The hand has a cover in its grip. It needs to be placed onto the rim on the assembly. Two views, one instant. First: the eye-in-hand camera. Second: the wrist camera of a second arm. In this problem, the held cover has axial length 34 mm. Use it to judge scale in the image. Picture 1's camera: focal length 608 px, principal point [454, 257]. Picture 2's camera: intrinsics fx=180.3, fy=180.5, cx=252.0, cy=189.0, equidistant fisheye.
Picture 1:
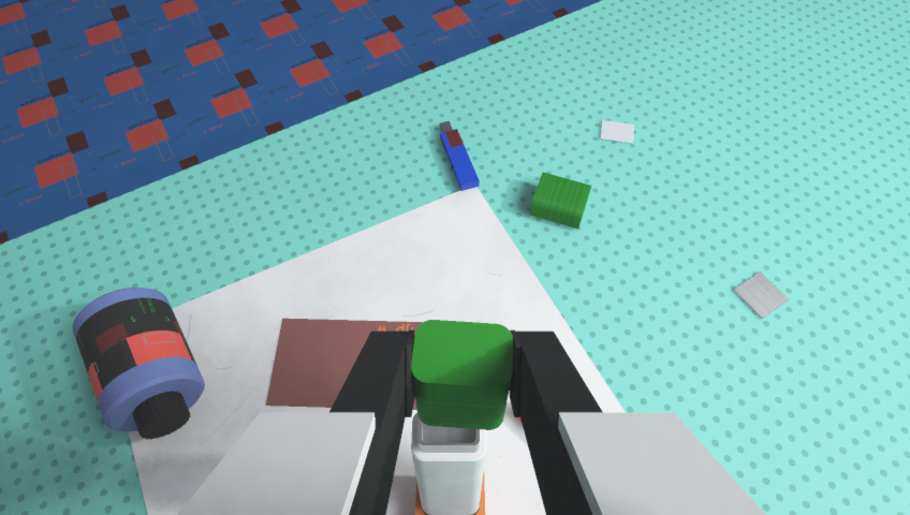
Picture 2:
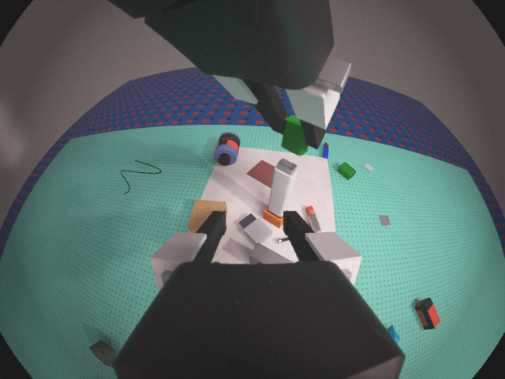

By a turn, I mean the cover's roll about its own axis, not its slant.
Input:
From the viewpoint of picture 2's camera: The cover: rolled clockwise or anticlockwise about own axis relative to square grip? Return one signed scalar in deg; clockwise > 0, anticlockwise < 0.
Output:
4

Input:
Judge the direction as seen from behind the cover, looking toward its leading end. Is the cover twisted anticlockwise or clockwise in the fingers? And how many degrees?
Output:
clockwise, 4°

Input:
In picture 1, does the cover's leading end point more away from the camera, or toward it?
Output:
away
